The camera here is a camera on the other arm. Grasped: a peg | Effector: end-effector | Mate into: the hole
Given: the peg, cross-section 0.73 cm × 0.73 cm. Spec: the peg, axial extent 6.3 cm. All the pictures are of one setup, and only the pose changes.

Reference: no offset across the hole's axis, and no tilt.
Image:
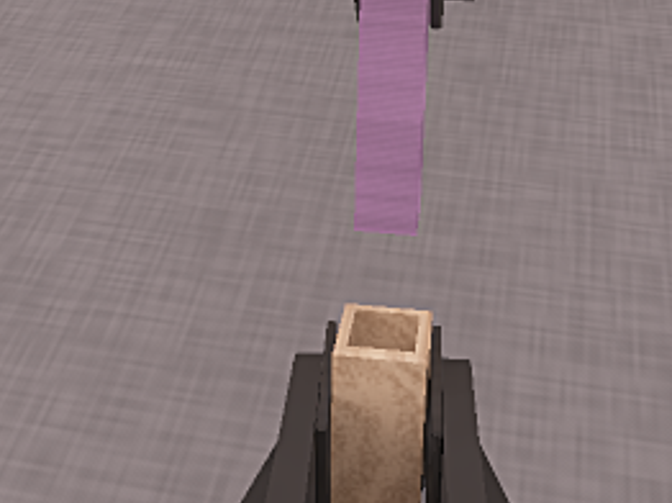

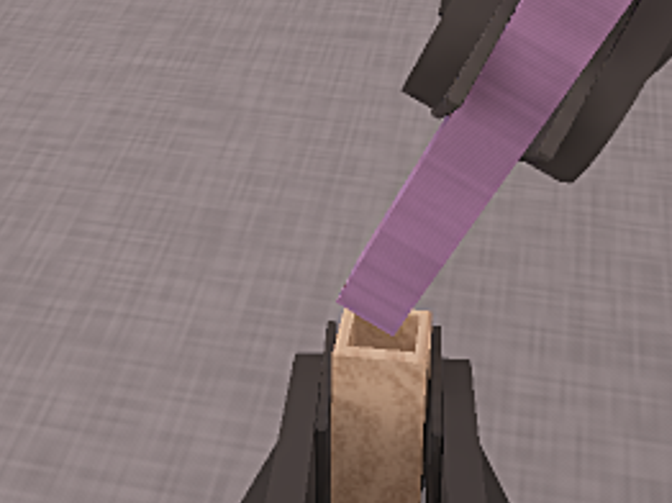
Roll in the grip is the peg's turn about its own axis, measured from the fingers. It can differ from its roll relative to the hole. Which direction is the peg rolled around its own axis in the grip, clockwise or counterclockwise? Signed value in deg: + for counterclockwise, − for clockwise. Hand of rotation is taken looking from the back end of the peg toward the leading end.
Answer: 0
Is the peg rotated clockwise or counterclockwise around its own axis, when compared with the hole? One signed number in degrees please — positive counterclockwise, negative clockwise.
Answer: -11
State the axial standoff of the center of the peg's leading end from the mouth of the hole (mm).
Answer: 11 mm

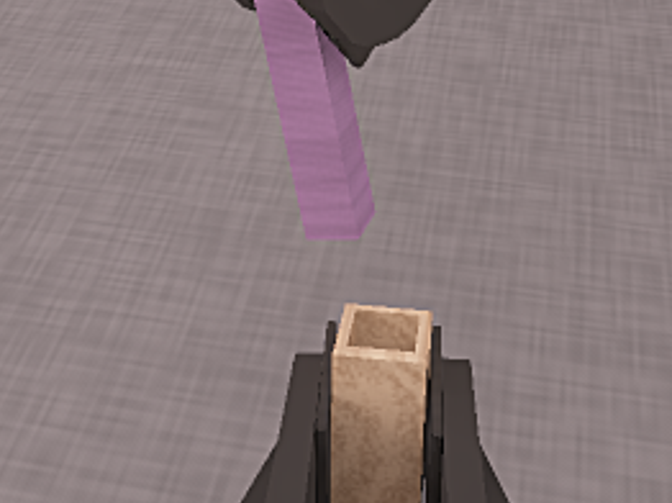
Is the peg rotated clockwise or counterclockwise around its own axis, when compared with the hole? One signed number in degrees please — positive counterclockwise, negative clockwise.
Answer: -11
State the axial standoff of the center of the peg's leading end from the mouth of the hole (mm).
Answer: 8 mm

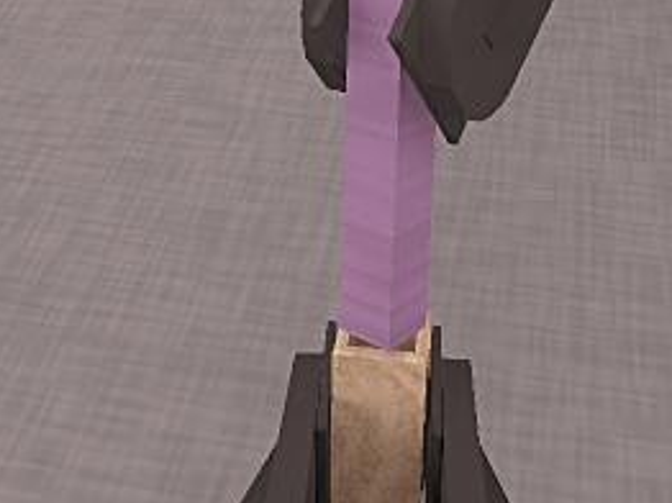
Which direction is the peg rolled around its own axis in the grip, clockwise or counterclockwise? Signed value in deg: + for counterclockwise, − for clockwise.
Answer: -8
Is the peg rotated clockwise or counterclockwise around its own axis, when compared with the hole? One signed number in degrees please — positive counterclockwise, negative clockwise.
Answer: -32
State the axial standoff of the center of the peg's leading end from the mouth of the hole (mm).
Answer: 4 mm

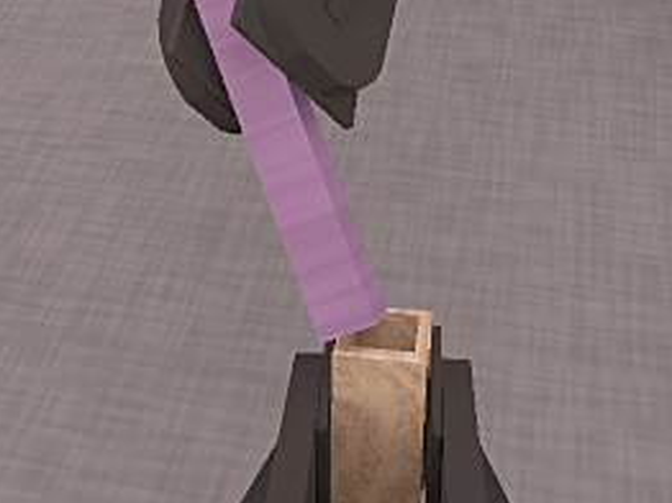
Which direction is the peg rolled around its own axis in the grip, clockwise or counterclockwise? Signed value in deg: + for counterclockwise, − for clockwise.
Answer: +19
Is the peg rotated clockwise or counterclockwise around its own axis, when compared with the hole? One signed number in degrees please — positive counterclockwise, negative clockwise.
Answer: -1
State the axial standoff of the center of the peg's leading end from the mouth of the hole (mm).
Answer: 3 mm

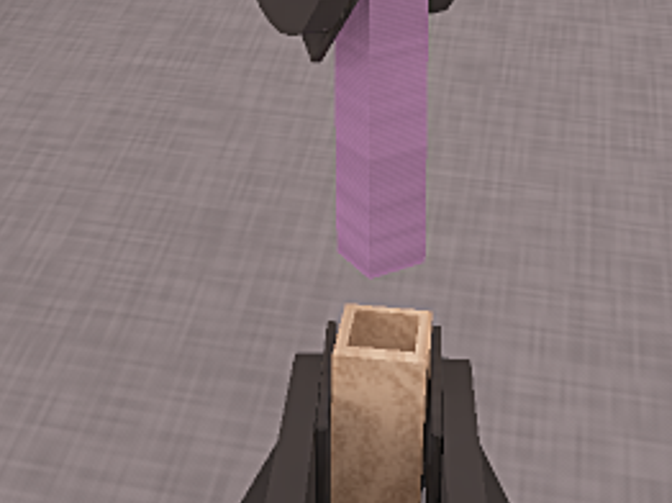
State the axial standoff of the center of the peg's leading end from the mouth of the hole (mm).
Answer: 14 mm

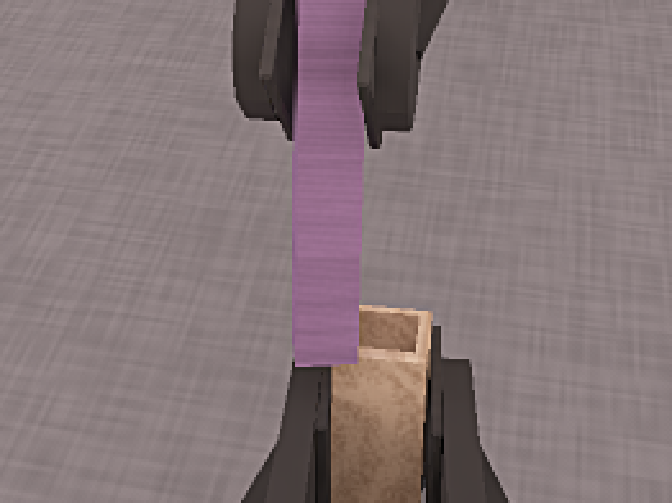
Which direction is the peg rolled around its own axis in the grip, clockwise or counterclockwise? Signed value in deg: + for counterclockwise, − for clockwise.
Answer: +14
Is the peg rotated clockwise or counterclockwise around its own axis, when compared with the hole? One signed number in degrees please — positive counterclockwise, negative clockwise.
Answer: +14
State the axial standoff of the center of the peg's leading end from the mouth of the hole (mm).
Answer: 1 mm

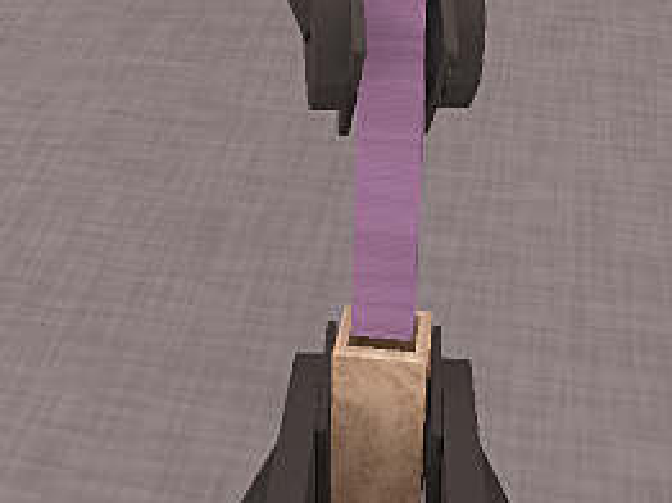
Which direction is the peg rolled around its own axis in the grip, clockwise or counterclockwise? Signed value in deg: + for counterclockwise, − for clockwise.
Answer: -13
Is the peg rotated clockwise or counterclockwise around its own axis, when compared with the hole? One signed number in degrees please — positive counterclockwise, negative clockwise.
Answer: 0
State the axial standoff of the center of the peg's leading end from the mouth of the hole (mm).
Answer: 1 mm
